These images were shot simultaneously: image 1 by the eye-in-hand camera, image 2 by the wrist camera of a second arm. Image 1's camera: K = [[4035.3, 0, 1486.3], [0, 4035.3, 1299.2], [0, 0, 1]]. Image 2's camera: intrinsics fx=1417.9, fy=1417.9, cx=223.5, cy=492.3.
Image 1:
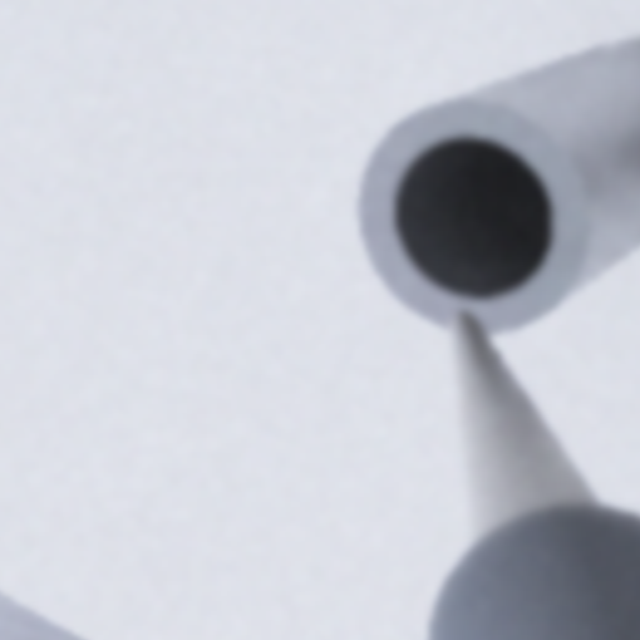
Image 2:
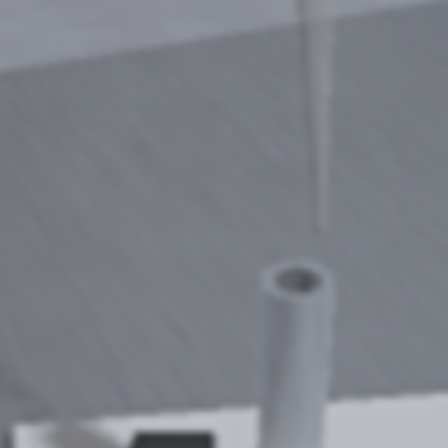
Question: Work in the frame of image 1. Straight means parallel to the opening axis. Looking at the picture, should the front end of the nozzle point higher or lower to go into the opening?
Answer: lower

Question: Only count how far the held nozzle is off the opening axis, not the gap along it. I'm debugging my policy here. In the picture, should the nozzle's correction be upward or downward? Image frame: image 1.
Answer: Upward

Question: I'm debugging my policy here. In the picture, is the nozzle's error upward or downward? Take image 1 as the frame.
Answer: Downward

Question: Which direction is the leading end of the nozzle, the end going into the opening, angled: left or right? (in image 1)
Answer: left

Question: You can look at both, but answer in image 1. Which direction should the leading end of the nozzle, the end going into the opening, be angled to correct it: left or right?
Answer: right
